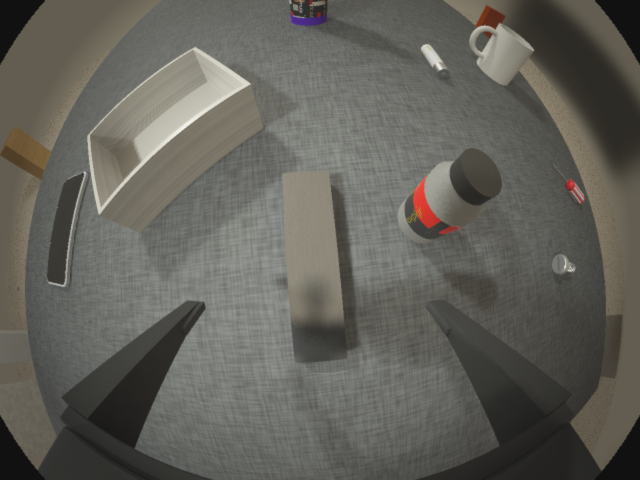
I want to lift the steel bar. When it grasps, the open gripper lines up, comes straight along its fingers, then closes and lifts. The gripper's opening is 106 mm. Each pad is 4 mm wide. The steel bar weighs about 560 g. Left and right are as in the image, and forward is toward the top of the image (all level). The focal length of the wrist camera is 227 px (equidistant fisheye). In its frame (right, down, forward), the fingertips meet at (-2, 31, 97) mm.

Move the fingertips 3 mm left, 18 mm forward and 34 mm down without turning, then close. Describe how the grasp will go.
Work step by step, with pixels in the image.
Open fingertips: (226, 273) and (395, 273)
Their height above the table: 24 mm
Way in: clear.
Between the pads: nothing. They close 8 mm short of it.
Answer: The fingers miss it, and close on air.

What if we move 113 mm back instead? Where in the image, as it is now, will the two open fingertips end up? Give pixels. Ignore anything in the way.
(227, 478) and (406, 477)

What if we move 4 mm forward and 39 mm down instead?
(233, 296) and (398, 296)

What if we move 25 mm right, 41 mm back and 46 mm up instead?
(221, 445) and (522, 401)

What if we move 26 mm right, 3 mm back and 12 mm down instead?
(262, 312) and (455, 303)
